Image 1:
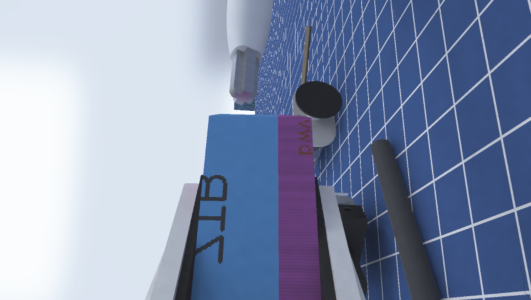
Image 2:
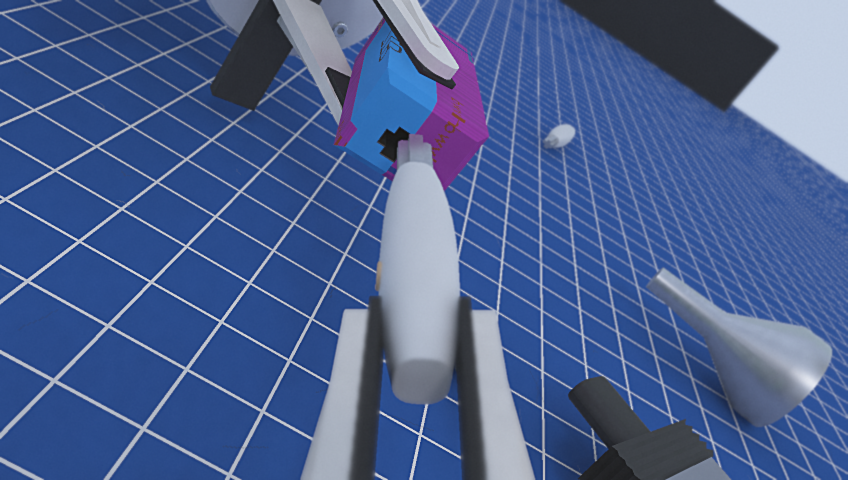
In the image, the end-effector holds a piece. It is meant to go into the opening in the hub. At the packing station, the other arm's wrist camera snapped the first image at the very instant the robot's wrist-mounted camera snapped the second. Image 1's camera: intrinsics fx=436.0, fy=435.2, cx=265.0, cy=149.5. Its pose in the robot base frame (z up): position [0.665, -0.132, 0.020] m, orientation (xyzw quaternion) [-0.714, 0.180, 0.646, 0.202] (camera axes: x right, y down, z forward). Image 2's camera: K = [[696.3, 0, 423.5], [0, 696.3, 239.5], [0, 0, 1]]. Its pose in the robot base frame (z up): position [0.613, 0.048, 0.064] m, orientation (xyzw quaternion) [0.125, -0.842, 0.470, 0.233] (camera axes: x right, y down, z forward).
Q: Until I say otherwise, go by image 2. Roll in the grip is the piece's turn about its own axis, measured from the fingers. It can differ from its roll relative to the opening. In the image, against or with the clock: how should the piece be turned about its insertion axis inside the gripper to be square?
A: against the clock
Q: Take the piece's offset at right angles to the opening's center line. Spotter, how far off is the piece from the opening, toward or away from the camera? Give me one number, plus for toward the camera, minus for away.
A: +4.8 mm
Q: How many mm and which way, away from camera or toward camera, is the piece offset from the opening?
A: 4.8 mm toward the camera.
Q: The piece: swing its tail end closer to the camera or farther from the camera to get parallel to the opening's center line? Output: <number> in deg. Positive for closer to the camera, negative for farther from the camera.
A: 2
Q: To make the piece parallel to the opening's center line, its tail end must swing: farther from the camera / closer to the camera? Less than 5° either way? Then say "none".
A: none
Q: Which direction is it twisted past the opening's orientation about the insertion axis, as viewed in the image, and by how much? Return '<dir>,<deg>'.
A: counterclockwise,28
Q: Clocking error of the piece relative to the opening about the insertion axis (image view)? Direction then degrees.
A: CCW 28 deg
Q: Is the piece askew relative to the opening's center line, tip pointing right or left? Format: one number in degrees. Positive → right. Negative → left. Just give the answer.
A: -1
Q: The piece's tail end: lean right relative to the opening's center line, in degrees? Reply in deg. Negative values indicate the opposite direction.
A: 1
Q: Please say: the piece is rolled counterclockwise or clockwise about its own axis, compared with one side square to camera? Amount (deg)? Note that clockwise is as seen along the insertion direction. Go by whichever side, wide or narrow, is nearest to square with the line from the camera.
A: clockwise, 8°
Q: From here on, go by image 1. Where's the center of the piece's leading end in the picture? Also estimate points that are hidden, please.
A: (242, 98)
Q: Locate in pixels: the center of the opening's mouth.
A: (268, 137)
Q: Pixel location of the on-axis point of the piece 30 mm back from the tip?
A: (249, 12)
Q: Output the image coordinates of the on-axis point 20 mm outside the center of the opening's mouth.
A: (268, 67)
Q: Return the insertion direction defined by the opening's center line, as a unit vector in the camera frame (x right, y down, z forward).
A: [-0.01, 0.85, -0.52]
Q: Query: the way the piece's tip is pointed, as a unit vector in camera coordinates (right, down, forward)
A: [-0.03, 0.83, -0.56]
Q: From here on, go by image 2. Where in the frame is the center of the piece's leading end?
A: (413, 146)
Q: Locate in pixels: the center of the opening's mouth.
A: (396, 144)
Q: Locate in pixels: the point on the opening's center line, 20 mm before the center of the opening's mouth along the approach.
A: (393, 192)
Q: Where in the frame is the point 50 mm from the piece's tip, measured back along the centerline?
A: (420, 327)
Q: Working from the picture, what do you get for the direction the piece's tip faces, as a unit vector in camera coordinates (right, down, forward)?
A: [-0.03, -0.57, 0.82]
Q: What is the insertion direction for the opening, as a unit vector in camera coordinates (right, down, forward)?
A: [-0.01, -0.53, 0.85]
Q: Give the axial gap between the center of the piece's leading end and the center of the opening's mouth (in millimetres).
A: 10.7 mm
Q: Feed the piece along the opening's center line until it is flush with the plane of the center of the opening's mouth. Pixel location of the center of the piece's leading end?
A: (414, 123)
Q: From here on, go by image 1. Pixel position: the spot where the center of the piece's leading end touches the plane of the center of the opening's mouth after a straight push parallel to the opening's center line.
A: (240, 137)
